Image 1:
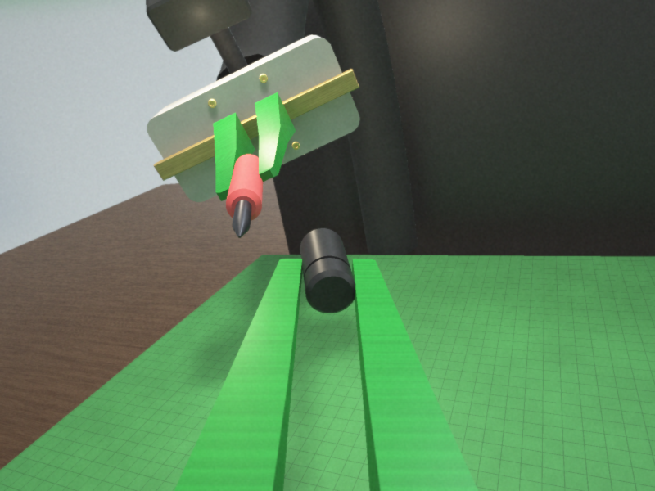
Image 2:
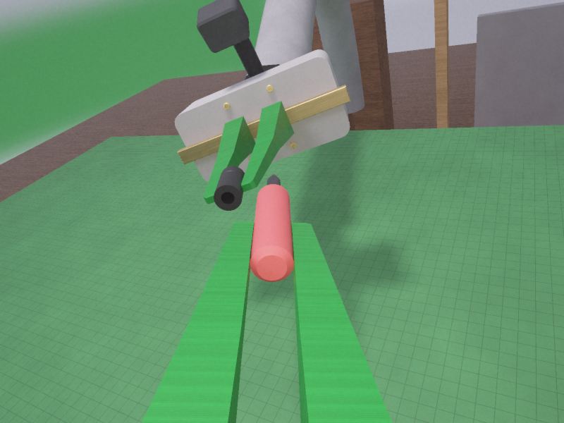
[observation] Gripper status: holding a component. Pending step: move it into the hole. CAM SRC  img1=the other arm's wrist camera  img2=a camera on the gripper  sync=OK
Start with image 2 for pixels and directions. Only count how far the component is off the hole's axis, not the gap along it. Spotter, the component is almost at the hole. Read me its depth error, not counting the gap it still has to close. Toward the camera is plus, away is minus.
+16.4 mm
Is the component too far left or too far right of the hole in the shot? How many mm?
Right, 19.2 mm
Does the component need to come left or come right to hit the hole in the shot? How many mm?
Left, 19.2 mm
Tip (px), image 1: x=239, y=237
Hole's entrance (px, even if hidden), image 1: x=321, y=248
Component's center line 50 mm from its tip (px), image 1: x=246, y=184
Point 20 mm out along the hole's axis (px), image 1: x=316, y=222
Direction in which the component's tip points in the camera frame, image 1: [0.11, 0.44, -0.89]
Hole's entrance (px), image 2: x=227, y=198
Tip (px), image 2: x=273, y=174
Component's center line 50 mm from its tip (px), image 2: x=272, y=228
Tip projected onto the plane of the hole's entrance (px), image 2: x=273, y=172
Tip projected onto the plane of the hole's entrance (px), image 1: x=238, y=241
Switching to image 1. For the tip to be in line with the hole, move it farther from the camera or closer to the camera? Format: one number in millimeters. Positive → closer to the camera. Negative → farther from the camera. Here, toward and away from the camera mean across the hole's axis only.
-3.4
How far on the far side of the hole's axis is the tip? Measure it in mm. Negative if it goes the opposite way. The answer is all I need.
-3.4
